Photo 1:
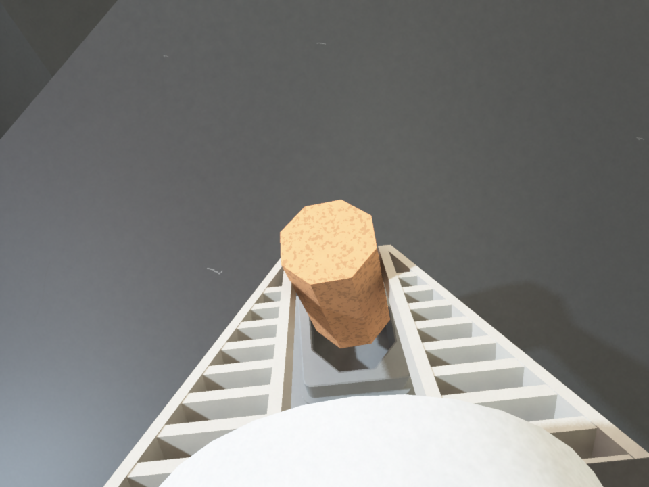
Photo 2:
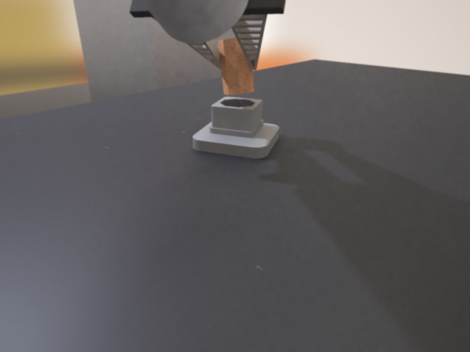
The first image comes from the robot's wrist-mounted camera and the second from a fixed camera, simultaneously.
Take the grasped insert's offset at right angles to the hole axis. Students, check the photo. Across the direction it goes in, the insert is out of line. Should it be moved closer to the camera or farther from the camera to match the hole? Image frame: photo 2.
Closer
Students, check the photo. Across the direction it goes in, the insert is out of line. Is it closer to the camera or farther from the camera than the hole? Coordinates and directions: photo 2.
Farther
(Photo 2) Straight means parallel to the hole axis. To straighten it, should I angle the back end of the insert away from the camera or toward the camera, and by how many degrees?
Toward the camera, 7 degrees
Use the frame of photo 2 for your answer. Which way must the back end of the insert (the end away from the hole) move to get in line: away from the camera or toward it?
Toward it
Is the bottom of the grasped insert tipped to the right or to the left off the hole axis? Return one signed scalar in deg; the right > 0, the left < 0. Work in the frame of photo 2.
7
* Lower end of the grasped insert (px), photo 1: [351, 311]
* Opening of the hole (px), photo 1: [352, 328]
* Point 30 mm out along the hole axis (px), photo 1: [353, 290]
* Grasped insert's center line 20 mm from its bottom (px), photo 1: [340, 279]
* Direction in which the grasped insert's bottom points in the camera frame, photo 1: [0.20, 0.55, 0.81]
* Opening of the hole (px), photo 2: [237, 102]
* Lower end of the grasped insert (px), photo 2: [239, 92]
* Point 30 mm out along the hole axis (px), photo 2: [238, 63]
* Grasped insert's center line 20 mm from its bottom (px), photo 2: [236, 66]
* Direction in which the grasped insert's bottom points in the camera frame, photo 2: [0.10, 0.94, 0.32]
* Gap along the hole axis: 7.1 mm
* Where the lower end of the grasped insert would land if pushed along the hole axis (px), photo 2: [238, 101]
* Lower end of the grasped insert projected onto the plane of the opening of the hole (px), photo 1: [351, 319]
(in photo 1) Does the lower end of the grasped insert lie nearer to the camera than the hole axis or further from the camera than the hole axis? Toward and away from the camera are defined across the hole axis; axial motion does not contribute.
Further
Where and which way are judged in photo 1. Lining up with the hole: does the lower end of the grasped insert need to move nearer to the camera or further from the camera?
Nearer
